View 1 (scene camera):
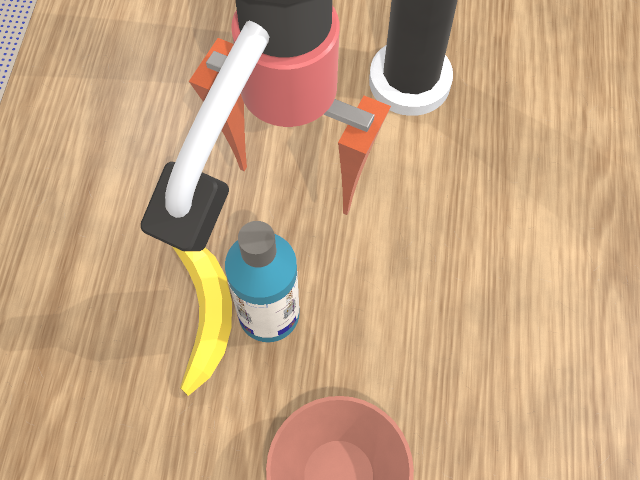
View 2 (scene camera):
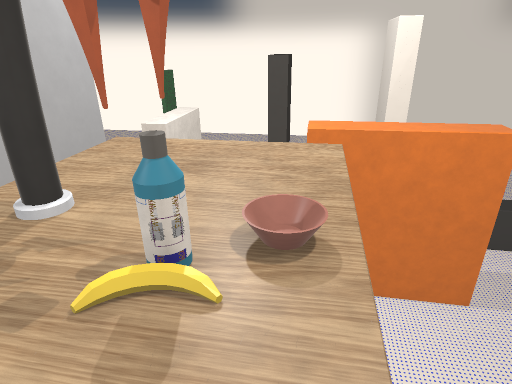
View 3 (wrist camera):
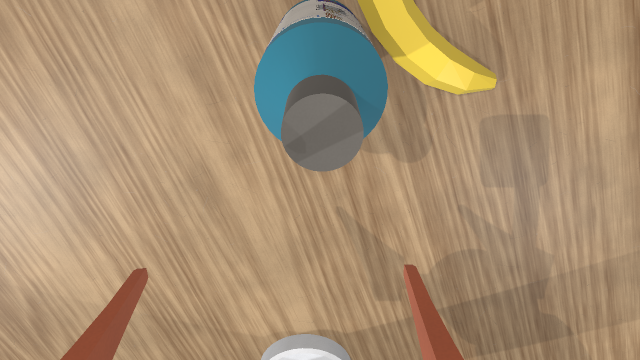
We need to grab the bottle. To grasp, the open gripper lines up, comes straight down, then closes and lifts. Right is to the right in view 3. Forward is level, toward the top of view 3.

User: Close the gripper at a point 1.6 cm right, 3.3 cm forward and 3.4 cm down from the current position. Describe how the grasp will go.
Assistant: It's held firmly, and lifts cleanly.
